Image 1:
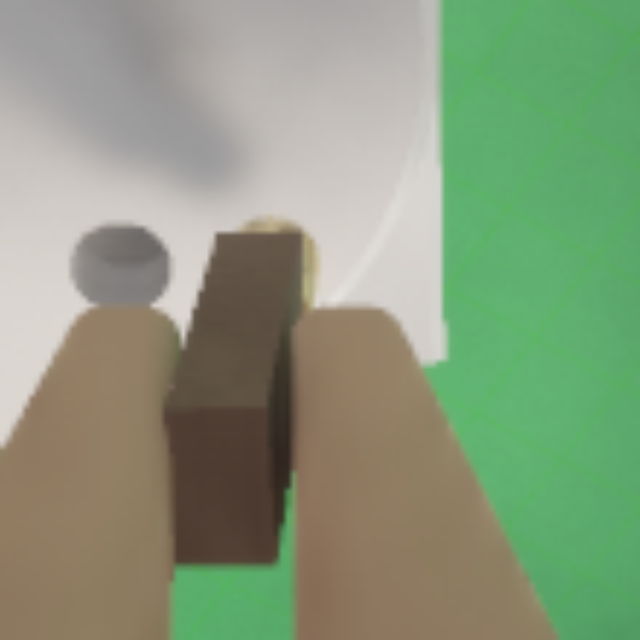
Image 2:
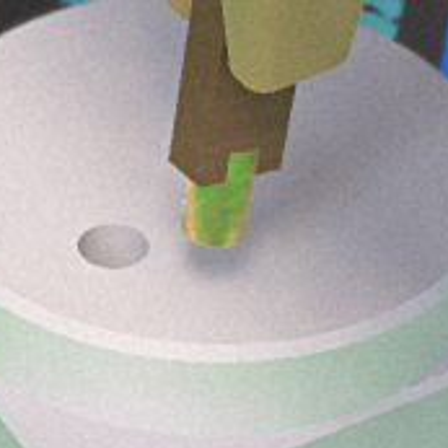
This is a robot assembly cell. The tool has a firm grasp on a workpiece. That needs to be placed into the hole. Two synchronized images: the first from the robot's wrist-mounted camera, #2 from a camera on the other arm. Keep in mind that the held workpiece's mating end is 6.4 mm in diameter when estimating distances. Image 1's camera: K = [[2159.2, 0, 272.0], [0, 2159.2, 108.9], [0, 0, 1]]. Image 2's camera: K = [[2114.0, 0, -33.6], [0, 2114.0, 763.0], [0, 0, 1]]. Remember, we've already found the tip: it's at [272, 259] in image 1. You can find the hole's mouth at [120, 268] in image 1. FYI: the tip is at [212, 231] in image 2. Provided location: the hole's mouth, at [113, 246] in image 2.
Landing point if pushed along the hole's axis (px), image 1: [272, 207]
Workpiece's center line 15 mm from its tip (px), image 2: [237, 85]
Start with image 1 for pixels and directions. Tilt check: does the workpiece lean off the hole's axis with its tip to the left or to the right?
Right
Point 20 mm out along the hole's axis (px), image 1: [100, 422]
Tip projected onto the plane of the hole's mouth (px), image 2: [206, 294]
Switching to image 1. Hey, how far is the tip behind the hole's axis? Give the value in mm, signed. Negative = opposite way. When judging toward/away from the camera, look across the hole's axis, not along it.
-5.6
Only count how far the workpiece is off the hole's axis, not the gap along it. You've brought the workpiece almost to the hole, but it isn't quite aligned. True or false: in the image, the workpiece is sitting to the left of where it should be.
False
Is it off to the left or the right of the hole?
right
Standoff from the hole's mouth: 7.7 mm
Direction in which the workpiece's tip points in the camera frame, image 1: [0.08, -0.29, 0.95]
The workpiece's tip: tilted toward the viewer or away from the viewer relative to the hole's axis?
Away
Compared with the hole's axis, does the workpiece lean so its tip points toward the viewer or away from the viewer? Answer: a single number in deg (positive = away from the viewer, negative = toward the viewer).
7
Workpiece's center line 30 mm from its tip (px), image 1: [226, 462]
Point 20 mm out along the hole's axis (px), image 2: [123, 73]
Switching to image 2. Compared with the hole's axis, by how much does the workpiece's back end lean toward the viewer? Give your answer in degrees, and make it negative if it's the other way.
-8
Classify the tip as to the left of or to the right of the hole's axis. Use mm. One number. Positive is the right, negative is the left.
9.7
